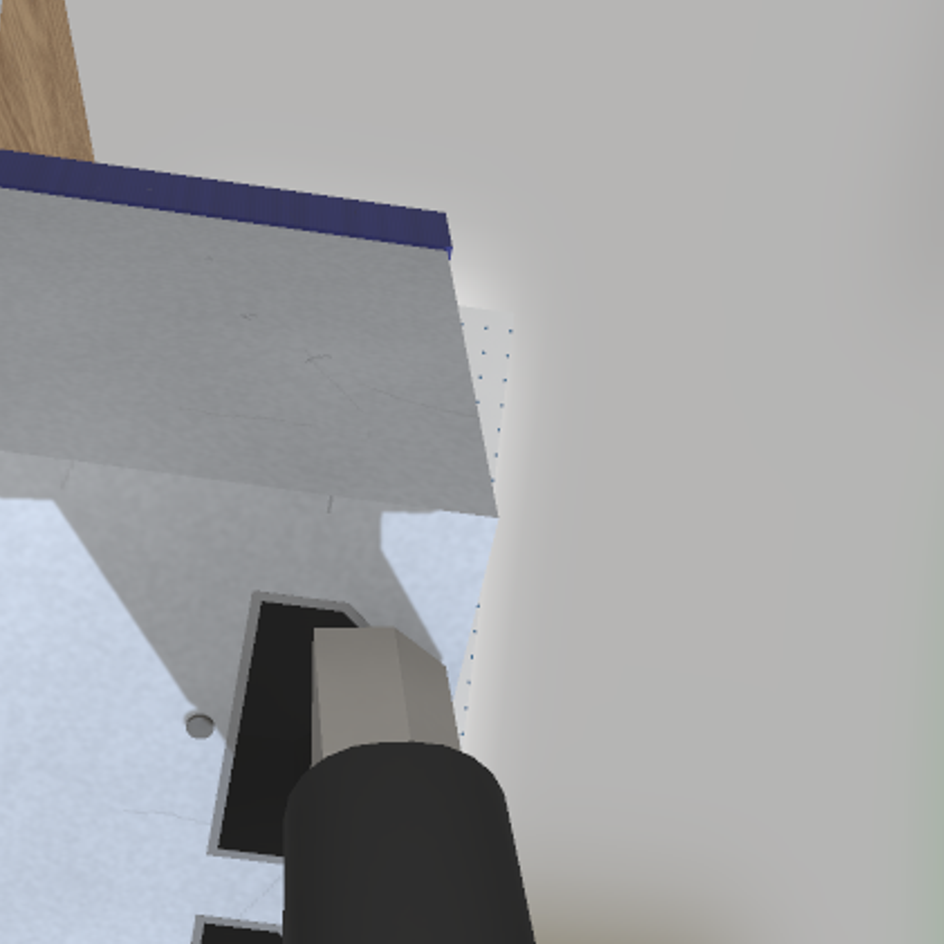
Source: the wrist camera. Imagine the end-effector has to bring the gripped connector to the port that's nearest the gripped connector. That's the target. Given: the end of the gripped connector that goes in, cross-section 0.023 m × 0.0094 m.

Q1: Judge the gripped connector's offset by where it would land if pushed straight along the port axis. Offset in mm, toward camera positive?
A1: -1 mm

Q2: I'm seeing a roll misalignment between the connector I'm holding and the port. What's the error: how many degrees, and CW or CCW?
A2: 8° CCW

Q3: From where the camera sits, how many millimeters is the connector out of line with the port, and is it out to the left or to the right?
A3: 5 mm, to the right

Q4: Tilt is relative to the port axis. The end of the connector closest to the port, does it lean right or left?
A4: It leans left.

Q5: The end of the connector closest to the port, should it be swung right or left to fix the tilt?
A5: It should be swung right.
